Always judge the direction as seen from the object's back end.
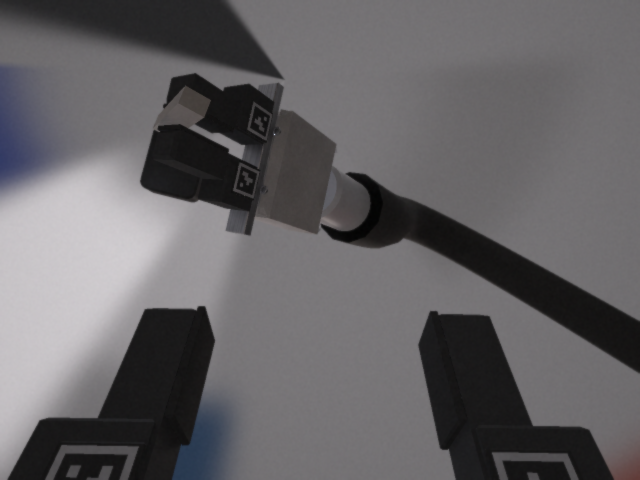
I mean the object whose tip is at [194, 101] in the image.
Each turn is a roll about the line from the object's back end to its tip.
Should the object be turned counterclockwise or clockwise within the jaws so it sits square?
Clockwise
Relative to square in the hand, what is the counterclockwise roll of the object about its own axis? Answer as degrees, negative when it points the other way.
+7
